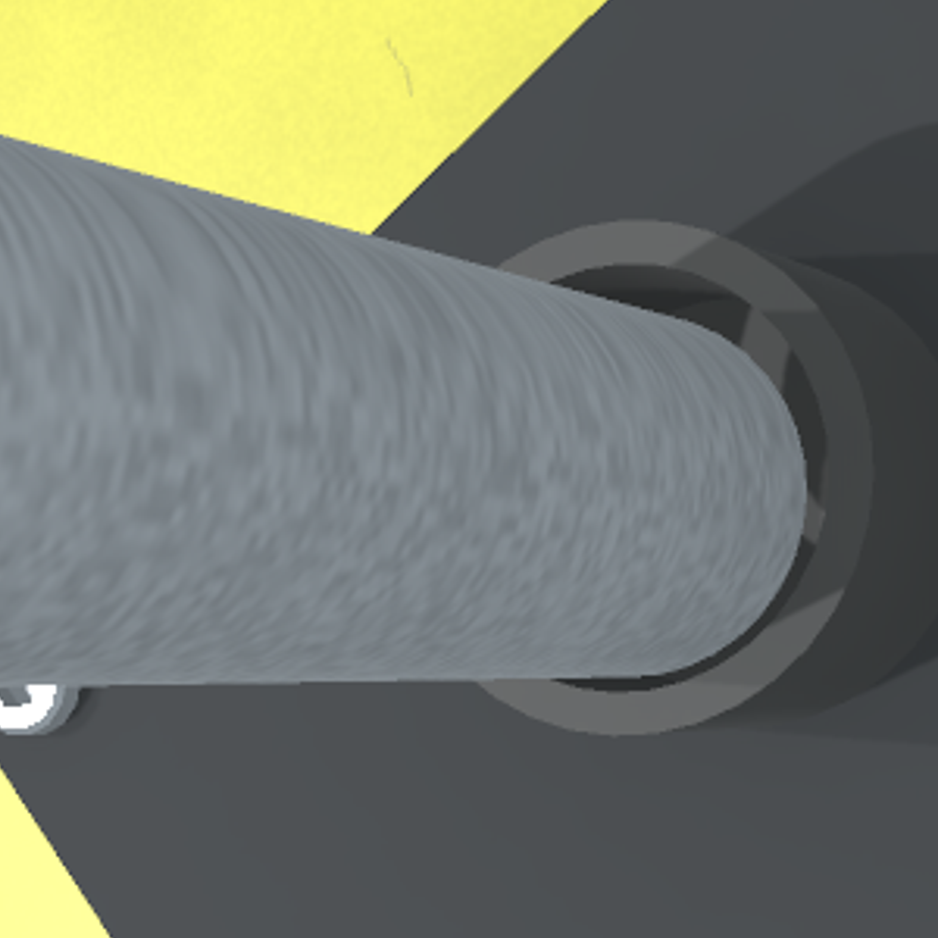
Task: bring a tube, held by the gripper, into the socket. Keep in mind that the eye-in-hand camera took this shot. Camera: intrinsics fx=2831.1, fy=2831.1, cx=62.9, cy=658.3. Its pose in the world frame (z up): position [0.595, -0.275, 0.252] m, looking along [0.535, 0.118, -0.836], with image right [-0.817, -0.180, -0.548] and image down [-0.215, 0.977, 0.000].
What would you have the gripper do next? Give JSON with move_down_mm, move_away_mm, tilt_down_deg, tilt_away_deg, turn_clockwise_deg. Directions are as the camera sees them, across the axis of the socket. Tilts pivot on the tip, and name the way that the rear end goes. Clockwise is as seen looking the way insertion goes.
{"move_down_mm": -0.7, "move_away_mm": 0.7, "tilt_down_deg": 0, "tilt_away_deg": 0, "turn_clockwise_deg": 0}

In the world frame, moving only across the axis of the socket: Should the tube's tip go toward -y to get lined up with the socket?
Yes

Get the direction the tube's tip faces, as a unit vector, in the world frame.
[0.00, 0.00, -1.00]

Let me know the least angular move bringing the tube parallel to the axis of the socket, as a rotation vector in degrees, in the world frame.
[0, 0, 0]

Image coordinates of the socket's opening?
(618, 478)

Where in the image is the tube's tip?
(629, 495)

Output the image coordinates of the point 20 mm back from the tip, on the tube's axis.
(443, 472)

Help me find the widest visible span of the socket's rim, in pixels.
430

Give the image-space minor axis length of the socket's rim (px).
400

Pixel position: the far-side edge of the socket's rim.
(426, 453)

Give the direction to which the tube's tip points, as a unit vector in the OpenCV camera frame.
[0.55, 0.00, 0.84]

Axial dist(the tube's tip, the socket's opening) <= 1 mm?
Yes

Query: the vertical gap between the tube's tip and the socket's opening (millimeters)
0.2

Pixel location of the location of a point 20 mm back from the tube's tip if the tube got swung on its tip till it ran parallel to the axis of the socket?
(443, 472)

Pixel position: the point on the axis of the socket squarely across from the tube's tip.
(616, 478)

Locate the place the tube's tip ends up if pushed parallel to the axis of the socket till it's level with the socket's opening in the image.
(630, 495)
